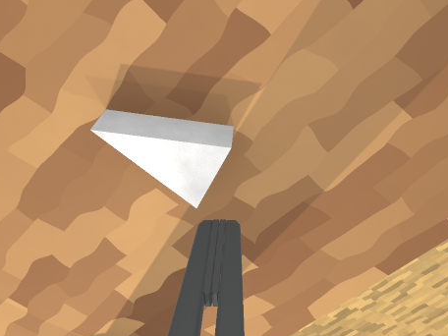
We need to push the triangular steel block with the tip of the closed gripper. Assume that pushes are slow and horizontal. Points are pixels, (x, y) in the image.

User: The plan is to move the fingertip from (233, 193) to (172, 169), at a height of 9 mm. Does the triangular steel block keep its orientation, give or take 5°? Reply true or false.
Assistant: false
